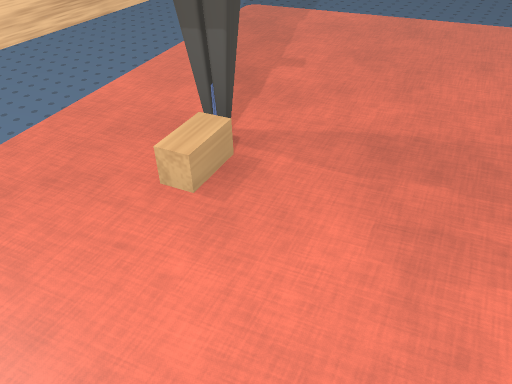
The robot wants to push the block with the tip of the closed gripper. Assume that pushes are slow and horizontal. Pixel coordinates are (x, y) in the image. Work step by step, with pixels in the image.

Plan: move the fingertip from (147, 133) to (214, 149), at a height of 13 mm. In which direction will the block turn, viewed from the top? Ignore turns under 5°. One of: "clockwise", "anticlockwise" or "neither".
Center of mass: (196, 150)
Looking along the push, its line passes 7 mm left of the center of mass.
Pushing on the left turns it clockwise.
Answer: clockwise
